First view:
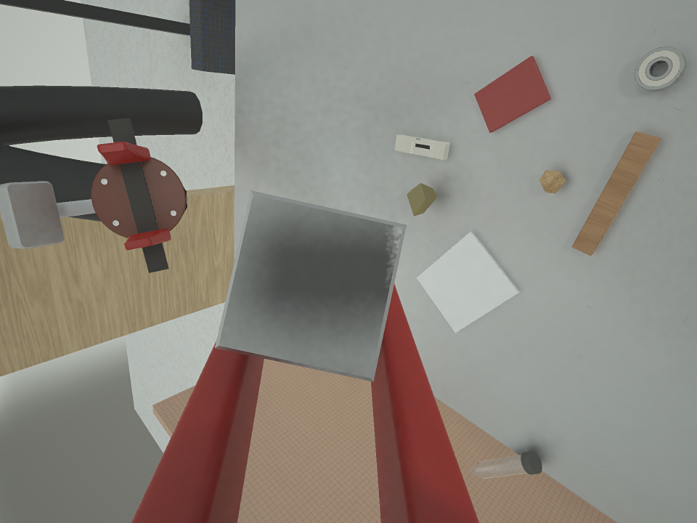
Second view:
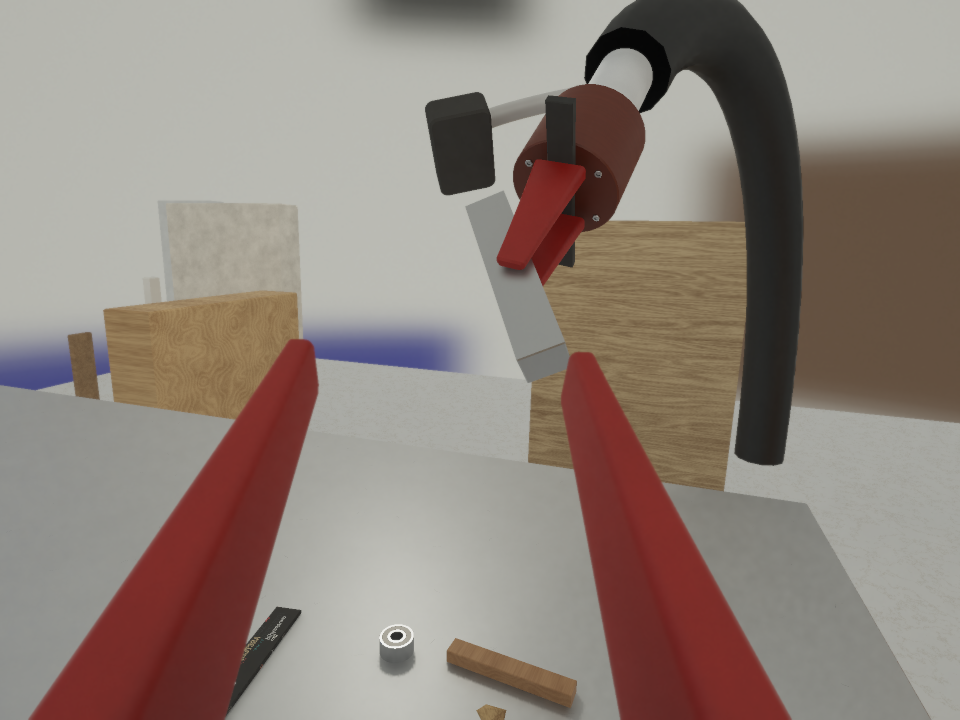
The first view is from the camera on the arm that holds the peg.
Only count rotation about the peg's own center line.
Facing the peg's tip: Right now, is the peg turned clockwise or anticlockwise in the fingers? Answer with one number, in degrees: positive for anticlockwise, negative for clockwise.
9.8
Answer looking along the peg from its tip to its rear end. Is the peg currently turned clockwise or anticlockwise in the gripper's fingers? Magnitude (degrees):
Anticlockwise, 9.8 deg
